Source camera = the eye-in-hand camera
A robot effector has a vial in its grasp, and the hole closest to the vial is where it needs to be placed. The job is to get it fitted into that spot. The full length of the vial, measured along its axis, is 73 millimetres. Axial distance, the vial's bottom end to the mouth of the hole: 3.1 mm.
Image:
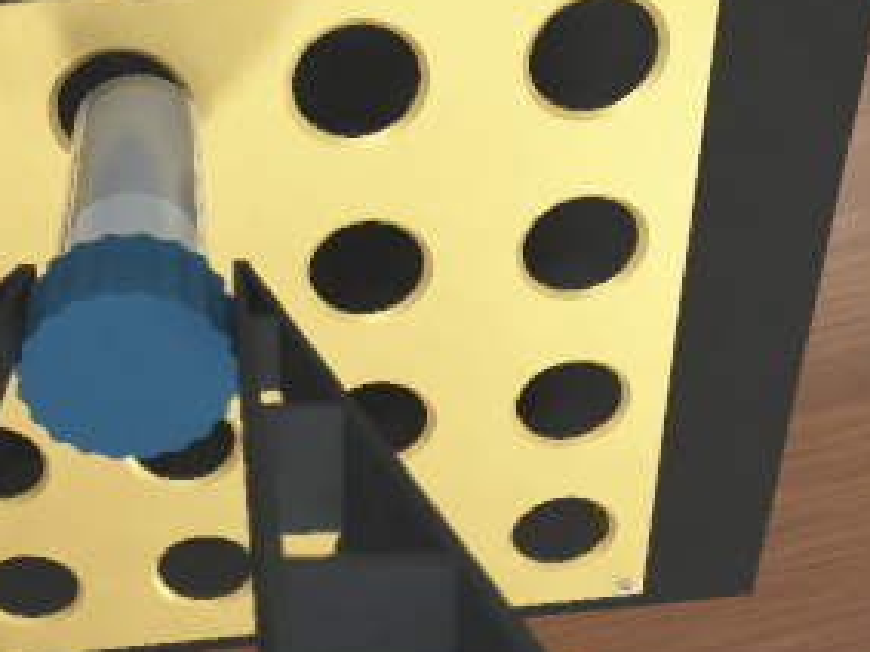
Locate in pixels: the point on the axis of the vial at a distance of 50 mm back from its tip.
(132, 280)
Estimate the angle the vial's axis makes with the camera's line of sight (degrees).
30 degrees
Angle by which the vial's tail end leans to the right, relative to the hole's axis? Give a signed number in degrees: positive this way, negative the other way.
0
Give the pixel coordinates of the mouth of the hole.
(121, 113)
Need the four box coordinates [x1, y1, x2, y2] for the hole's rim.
[56, 55, 186, 167]
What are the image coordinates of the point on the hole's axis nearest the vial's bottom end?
(120, 120)
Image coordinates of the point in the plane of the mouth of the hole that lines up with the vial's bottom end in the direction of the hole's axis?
(138, 121)
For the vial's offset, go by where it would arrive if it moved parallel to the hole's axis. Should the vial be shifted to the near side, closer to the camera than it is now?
Yes
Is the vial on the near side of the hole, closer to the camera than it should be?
No
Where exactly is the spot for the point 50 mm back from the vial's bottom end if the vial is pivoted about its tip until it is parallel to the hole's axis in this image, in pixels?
(129, 281)
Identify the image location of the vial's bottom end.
(138, 128)
